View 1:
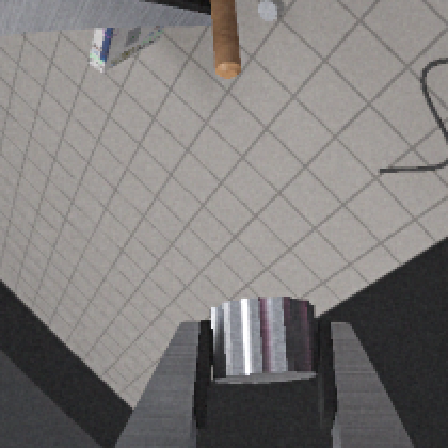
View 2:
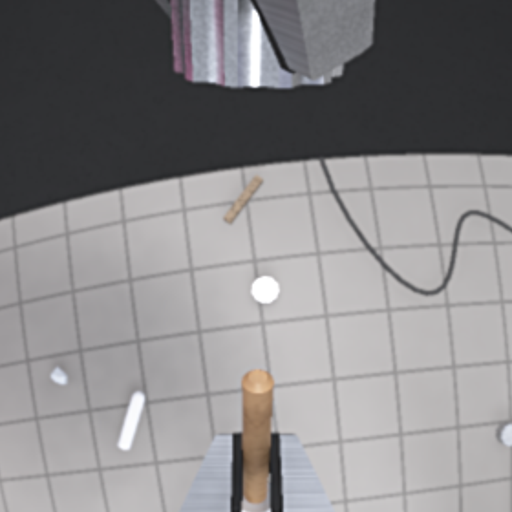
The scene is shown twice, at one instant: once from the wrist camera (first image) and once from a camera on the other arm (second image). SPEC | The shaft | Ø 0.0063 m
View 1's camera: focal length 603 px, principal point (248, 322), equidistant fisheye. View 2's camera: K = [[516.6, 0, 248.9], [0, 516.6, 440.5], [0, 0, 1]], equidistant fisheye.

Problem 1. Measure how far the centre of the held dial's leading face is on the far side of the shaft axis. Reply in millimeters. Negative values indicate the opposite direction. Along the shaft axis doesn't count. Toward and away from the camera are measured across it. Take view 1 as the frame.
1.3
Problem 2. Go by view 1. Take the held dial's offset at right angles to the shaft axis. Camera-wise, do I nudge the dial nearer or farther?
nearer
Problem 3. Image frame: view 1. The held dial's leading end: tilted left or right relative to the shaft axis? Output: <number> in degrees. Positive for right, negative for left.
1
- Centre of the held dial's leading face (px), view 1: (262, 309)
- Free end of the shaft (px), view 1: (228, 74)
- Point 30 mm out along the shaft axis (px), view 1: (237, 188)
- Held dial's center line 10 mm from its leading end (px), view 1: (264, 357)
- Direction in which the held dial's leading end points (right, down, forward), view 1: [-0.05, -0.98, 0.19]
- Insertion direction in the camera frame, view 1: [-0.08, -0.98, 0.19]
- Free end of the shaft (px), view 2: (257, 376)
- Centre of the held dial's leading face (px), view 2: (258, 66)
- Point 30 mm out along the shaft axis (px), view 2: (260, 243)
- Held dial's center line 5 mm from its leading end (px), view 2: (259, 31)
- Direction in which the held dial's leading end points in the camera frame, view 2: [-0.01, 0.57, 0.82]
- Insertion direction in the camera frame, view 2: [0.00, 0.58, 0.81]
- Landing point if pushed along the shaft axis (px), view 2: (255, 364)
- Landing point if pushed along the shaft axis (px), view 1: (241, 76)
